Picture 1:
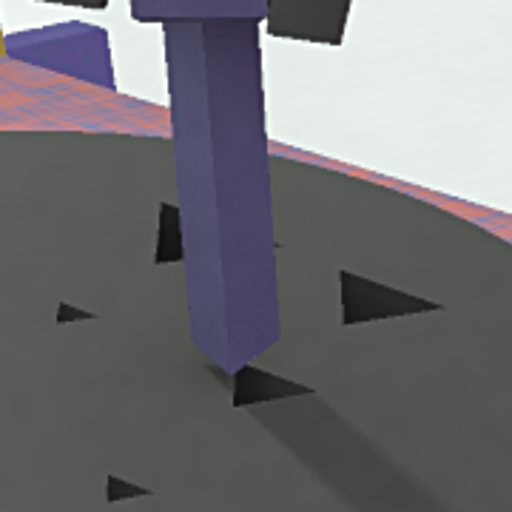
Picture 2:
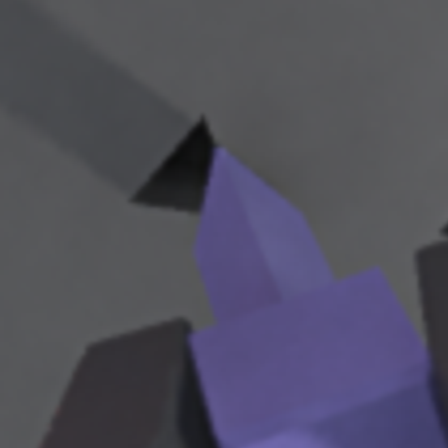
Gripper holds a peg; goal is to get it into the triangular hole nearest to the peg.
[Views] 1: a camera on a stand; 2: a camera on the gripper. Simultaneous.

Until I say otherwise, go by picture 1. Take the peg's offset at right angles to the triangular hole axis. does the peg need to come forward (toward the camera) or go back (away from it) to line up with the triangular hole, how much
forward, 2.8 mm
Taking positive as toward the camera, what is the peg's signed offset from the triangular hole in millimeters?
-2.8 mm
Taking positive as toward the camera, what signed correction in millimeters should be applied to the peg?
+2.8 mm
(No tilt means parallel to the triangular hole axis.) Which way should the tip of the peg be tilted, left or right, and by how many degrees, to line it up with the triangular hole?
Left, 10 degrees
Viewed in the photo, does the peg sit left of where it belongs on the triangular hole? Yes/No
Yes
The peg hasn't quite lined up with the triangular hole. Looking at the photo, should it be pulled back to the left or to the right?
It should be pulled back to the right.
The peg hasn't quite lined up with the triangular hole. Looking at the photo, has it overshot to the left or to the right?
It has overshot to the left.
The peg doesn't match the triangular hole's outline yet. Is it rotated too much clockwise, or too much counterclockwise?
It's rotated too much counterclockwise.
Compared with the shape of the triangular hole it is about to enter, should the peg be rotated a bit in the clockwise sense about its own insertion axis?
Yes
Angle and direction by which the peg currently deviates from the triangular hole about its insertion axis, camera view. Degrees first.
27° counterclockwise
